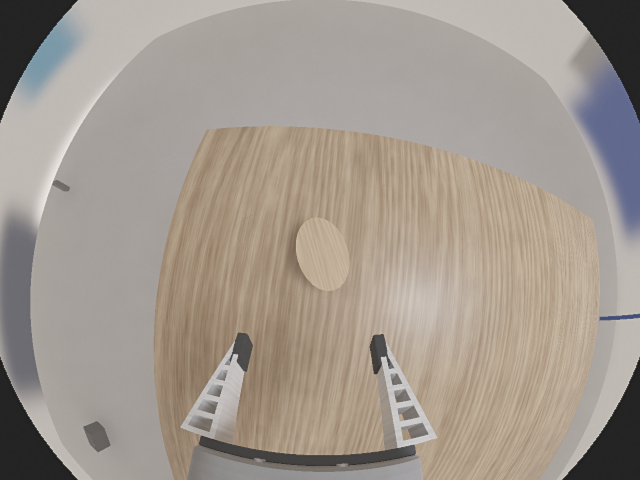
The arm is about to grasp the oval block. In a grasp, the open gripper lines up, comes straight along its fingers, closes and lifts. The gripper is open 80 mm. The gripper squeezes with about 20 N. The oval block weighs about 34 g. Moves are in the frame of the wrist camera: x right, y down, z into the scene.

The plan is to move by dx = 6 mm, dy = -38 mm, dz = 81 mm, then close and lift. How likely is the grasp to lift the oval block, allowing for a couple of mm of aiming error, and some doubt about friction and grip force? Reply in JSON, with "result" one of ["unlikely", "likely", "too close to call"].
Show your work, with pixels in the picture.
Open fingertips: (279, 268) and (359, 267)
Their height above the table: 14 mm
Way in: clear.
The fingers overlap it by 14 mm from their tips.
Width at the pads: 47 mm
Once gripped, the pads press on it about 10° from head-on.
Weight: about 34 g
Center of mass: (322, 254)
The pads can hold that.
Answer: {"result": "likely"}

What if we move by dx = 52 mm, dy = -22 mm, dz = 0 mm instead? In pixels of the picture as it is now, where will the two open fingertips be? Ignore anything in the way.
(327, 311) and (442, 303)

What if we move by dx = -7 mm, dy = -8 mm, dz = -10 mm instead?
(234, 333) and (364, 337)

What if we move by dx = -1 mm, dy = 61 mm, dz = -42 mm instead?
(244, 442) and (372, 447)

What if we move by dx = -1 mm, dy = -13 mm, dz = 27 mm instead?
(258, 310) and (363, 310)

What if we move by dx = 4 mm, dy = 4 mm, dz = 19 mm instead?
(263, 334) and (369, 334)

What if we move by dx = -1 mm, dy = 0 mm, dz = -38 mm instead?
(228, 369) and (385, 373)

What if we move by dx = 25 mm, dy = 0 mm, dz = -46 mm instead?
(272, 384) and (437, 373)

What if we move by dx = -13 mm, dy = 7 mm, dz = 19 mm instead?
(242, 335) and (346, 338)
